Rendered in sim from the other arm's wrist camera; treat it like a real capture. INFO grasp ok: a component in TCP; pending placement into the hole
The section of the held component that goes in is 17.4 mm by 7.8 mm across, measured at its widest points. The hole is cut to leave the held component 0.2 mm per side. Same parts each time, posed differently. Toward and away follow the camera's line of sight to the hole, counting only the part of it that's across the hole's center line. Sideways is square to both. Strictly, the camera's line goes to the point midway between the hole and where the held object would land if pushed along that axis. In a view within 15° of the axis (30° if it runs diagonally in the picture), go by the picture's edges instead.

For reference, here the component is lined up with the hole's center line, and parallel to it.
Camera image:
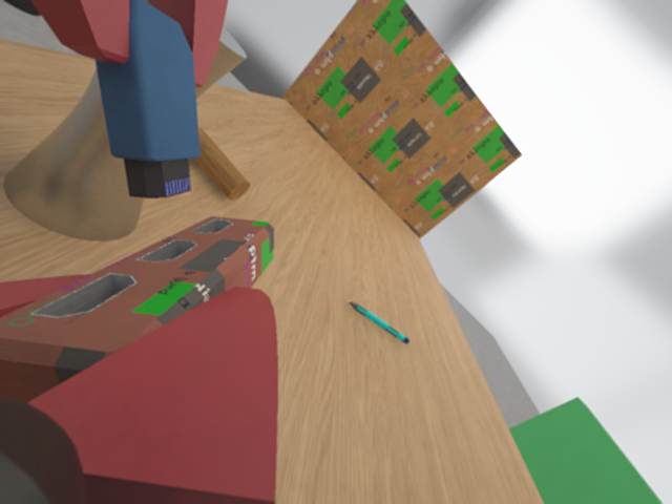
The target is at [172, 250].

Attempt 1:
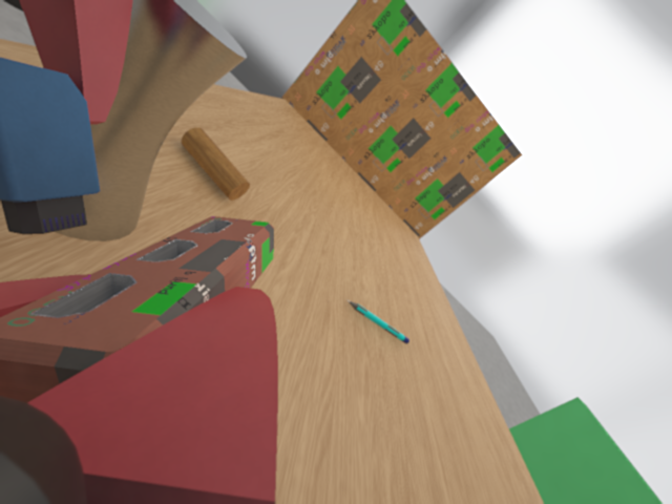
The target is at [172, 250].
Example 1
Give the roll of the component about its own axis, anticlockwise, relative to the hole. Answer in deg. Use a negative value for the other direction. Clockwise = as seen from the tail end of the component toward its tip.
-7
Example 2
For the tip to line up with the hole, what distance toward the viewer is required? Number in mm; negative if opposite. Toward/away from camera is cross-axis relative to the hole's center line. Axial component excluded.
21.4
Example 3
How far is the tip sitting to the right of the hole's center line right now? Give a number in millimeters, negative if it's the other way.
-26.5
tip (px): [55, 227]

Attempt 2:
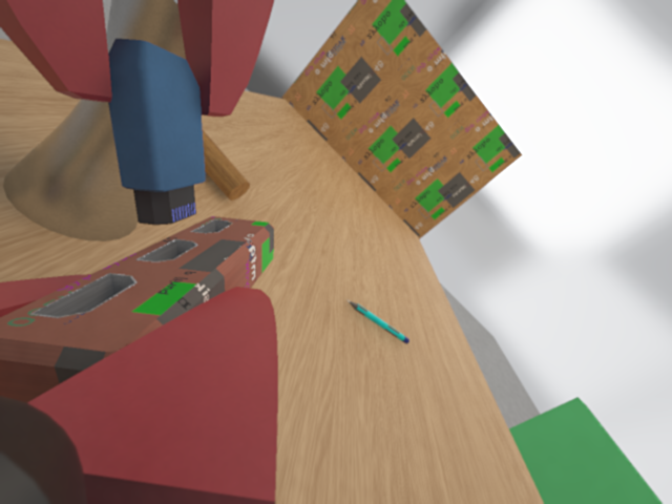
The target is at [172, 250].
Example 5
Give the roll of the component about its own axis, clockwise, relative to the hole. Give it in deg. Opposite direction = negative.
1
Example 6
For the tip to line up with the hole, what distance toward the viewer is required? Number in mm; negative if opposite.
1.5
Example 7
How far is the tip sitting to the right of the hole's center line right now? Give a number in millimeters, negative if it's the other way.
0.9
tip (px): [172, 217]

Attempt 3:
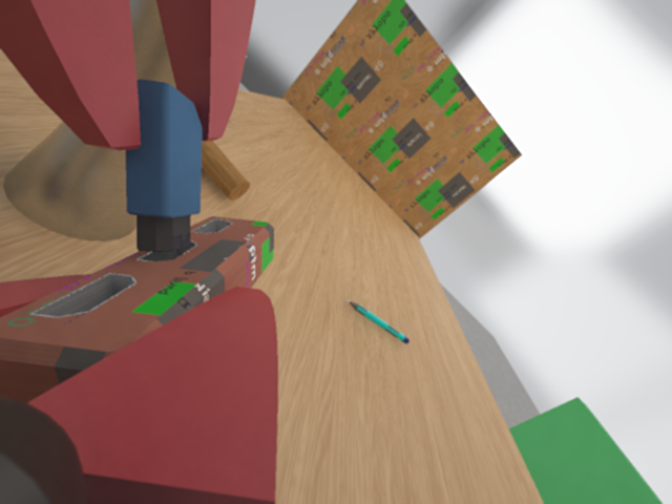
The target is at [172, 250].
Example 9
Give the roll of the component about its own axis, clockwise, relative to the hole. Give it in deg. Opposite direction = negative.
-9
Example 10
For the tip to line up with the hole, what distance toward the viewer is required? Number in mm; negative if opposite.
-1.4
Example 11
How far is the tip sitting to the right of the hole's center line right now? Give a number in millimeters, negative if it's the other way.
-1.0
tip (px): [168, 246]
